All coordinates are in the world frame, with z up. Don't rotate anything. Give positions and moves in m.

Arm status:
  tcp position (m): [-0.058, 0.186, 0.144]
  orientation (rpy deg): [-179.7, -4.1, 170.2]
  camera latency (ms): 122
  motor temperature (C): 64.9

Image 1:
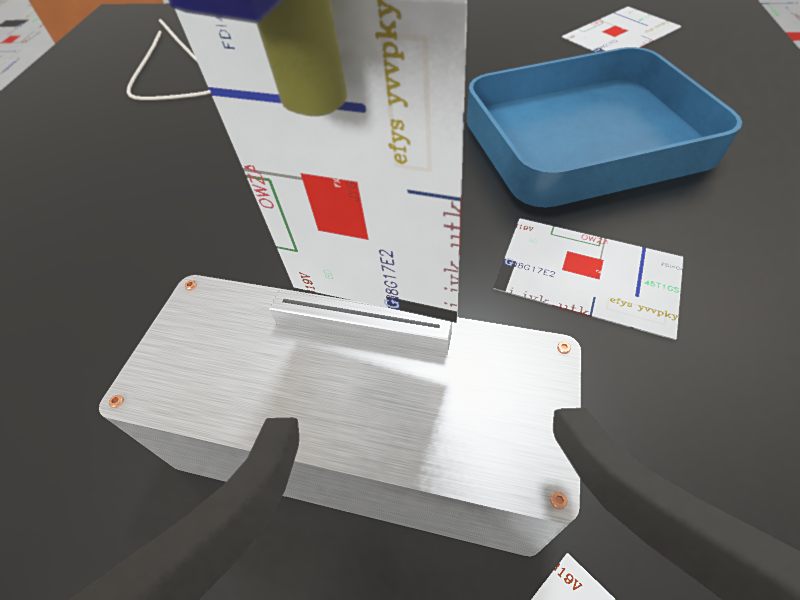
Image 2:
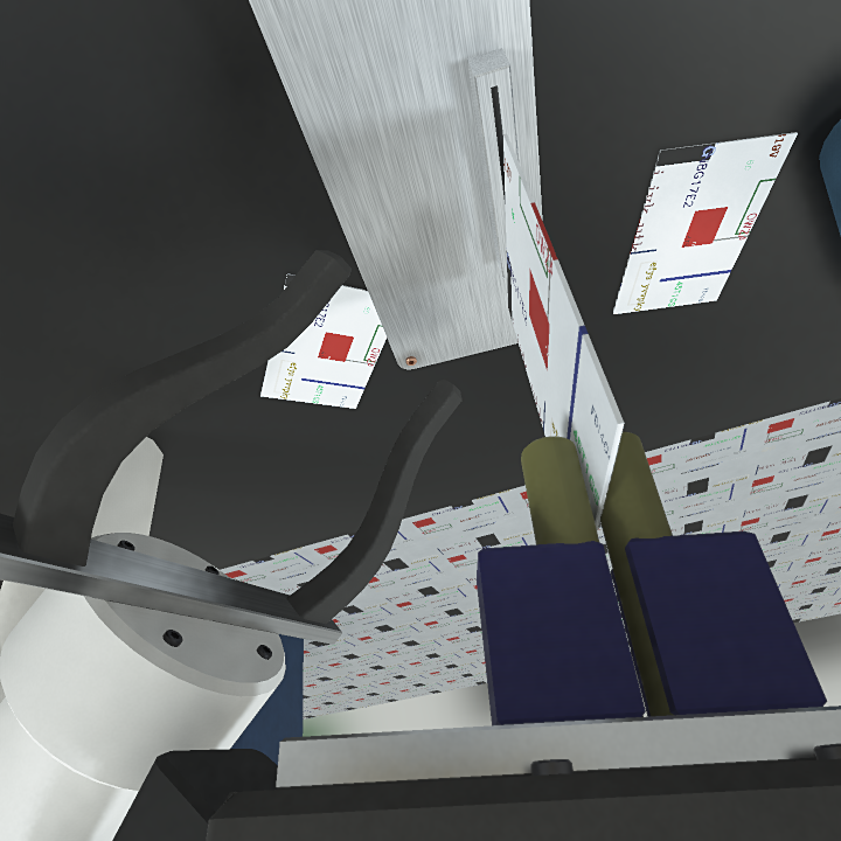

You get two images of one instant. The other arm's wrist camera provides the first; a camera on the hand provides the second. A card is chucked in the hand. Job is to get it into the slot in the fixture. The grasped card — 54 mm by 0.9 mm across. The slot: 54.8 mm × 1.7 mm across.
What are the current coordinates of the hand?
[-0.058, 0.186, 0.144]

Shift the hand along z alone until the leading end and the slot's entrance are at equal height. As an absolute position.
[-0.058, 0.186, 0.134]

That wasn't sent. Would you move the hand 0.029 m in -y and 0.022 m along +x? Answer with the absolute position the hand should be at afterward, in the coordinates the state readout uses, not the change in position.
[-0.036, 0.157, 0.144]
